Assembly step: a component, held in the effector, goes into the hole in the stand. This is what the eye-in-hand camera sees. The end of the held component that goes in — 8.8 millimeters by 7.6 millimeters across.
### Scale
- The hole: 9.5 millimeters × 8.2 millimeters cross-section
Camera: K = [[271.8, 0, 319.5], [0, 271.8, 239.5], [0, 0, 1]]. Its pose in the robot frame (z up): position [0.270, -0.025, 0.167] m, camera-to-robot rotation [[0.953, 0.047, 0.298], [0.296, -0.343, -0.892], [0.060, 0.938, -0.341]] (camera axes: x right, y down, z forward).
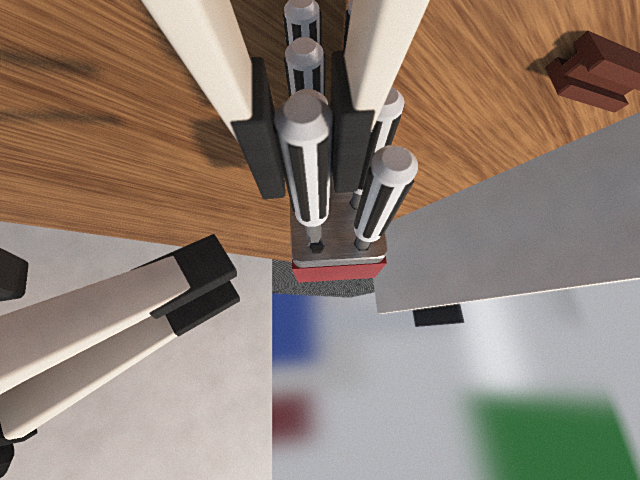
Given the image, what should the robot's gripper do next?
Shift the component 1.0 mm right and 1.9 mm to the near side. Then slide it straight in.

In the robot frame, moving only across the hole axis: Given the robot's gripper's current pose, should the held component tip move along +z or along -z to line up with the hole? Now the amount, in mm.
+z, 1.9 mm

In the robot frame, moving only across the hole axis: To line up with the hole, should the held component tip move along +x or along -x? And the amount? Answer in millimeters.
+x, 1.0 mm

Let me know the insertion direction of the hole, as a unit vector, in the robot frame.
[0.31, -0.95, 0.00]

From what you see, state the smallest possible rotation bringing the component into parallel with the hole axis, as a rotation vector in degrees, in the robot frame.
[0, 0, 0]

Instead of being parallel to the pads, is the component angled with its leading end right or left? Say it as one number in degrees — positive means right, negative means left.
0

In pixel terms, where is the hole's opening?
(316, 245)

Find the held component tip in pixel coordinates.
(314, 236)

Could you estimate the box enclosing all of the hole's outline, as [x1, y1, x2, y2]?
[309, 239, 323, 252]

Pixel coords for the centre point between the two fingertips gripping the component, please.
(308, 170)

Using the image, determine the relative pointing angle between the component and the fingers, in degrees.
0°

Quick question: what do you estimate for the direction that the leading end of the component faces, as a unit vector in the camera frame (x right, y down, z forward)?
[0.01, 0.34, 0.94]

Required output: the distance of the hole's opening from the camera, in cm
17.3 cm

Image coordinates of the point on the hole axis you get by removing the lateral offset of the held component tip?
(316, 239)

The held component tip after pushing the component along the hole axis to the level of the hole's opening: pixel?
(314, 243)
